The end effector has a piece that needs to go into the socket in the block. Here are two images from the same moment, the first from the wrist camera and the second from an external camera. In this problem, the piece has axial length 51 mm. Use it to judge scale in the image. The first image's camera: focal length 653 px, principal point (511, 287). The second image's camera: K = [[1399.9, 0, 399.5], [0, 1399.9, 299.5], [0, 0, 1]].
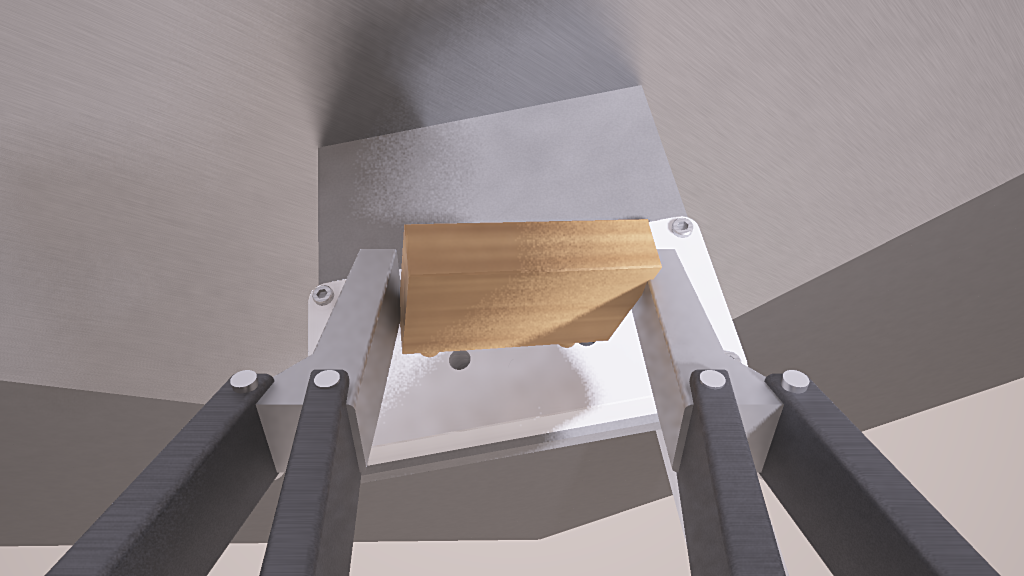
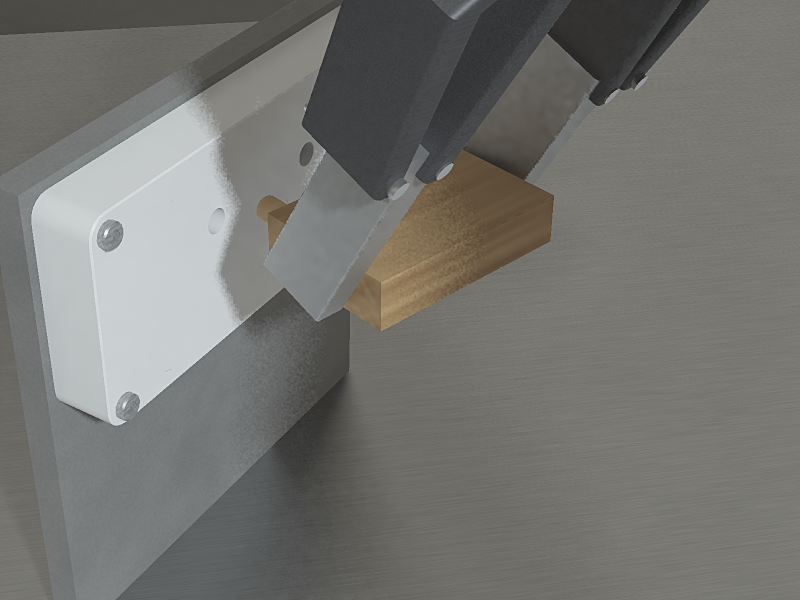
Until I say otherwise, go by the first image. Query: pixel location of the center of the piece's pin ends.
(498, 342)

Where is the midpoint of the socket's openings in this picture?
(522, 347)

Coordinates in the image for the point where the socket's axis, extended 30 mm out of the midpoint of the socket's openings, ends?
(512, 302)

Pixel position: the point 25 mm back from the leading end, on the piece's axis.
(514, 301)

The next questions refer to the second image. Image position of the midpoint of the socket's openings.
(263, 186)

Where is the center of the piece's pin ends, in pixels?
(326, 179)

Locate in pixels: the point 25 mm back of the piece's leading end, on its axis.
(394, 217)

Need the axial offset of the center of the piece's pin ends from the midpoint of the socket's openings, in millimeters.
15.3 mm

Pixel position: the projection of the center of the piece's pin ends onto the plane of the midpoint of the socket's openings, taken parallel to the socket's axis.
(276, 162)

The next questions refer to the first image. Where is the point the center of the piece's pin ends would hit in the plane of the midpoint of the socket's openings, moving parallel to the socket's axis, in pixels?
(505, 363)

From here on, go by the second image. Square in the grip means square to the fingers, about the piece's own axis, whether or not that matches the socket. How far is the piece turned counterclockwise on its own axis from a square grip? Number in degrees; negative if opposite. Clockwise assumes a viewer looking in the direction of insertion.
9

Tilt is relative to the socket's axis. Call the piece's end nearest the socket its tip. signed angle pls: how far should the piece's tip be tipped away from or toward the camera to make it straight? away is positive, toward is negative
-15°

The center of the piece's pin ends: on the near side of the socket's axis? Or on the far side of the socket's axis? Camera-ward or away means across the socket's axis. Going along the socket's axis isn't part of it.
far side

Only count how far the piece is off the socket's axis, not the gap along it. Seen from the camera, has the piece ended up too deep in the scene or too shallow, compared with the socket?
Too deep

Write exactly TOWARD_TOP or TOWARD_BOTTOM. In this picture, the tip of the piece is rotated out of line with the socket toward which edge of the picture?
TOWARD_TOP

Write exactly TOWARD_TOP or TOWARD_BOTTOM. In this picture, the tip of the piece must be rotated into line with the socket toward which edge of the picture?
TOWARD_BOTTOM

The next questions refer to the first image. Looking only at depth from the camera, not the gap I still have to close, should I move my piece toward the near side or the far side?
Toward the far side.

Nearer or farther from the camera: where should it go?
farther
